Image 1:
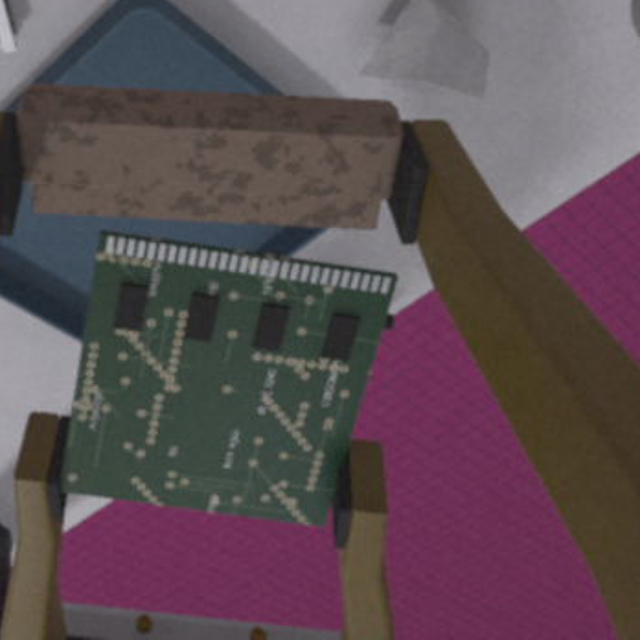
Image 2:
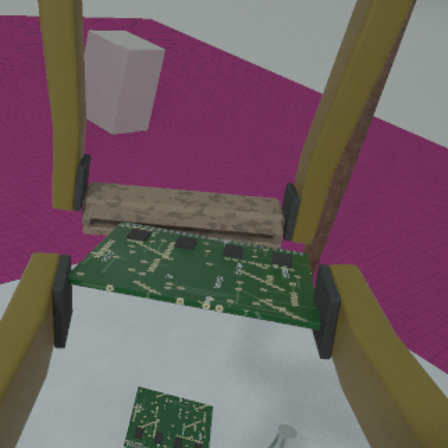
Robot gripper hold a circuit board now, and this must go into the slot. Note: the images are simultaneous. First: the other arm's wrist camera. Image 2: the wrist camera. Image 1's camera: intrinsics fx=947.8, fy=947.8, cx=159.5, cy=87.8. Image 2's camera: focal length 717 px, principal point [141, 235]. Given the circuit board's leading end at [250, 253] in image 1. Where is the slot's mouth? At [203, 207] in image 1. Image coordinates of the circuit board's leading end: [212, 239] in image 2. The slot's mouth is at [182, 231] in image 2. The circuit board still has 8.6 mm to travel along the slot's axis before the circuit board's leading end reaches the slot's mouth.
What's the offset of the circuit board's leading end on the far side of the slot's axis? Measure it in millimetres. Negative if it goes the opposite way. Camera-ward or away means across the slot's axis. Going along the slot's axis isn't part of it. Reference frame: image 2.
-1.4
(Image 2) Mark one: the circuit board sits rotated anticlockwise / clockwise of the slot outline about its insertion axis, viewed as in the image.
clockwise
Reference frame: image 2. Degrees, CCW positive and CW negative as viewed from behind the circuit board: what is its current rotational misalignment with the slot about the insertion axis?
-2°
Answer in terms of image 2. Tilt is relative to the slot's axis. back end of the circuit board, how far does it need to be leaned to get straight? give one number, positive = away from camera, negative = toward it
+14°
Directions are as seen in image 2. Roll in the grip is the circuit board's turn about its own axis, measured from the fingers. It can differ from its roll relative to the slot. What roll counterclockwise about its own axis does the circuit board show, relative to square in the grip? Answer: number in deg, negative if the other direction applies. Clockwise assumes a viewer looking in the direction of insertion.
-6
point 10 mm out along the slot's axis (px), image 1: [201, 246]
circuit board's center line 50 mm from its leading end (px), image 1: [204, 455]
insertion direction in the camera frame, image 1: [0.01, -0.83, -0.56]
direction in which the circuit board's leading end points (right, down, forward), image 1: [0.16, -0.92, -0.36]
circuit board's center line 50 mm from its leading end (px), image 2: [195, 285]
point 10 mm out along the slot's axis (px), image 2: [181, 245]
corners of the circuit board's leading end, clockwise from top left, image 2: [124, 221], [304, 252], [303, 257], [124, 226]
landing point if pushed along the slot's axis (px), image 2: [211, 227]
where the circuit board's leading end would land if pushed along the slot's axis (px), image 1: [253, 219]
